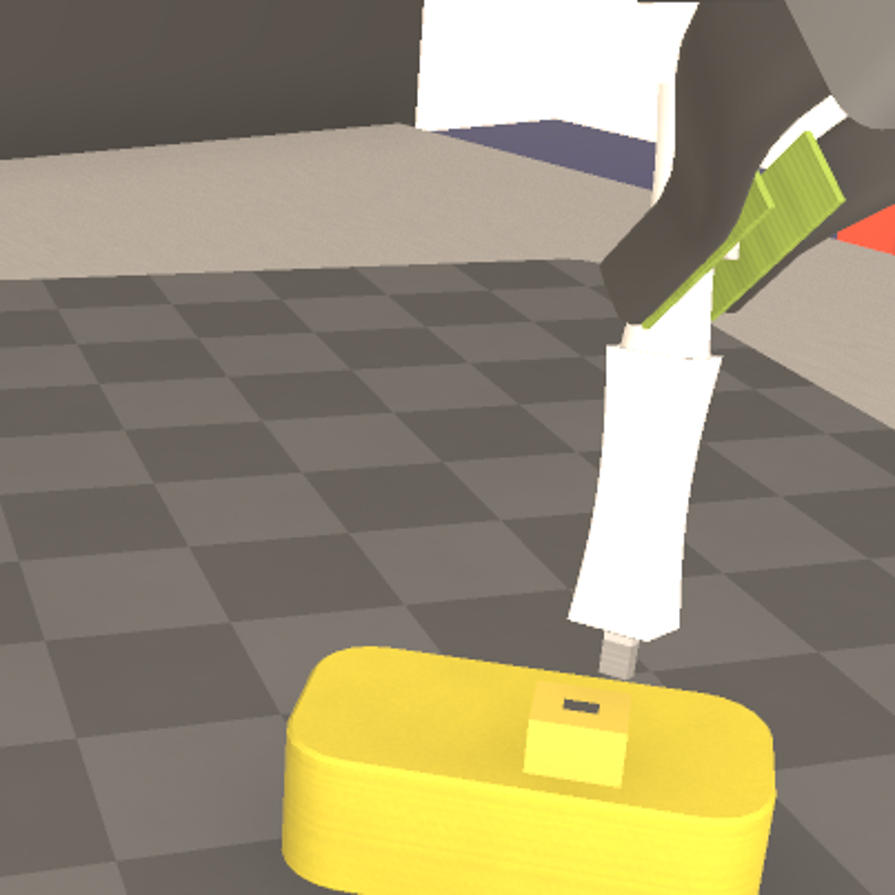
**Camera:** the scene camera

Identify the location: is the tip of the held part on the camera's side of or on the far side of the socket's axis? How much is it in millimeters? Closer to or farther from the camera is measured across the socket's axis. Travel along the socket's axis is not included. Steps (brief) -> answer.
Tip at x=616, y=674, socket at x=581, y=706
Gap along the axis ≈ 2.8 mm
Pushed straight in, it lands at x=614, y=690
Its miss has a component of 21.0 px away from the camera
Scale that way ≈ 3.07 px/mm
Offset = 21.0 / 3.07 = 6.8 mm
Answer: far side, 6.8 mm
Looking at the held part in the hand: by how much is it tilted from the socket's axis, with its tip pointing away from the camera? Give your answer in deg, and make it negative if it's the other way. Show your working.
If it were straight, the held part would be seen about 62° from end-on
It's seen about 73° from end-on
Its top leans 73 - 62 = 11° away from the camera, so its tip points towards the camera
Answer: -11
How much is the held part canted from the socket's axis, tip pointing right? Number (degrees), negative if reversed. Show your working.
Tip at x=616, y=674
50 mm back along its center line: x=663, y=361
If it were straight, that would be at x=655, y=374
The difference has a component of 6.5 px right
At about 6.86 px/mm, that's 6.5 / 6.86 = 0.9 mm
Its top leans asin(0.9 / 50) = 1° that way, so its tip points left
Answer: -1
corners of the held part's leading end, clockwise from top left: x=598, y=672, x=605, y=669, x=633, y=677, x=626, y=680
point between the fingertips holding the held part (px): x=664, y=293
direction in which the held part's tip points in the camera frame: [-0.10, 0.97, 0.21]
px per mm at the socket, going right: 6.5
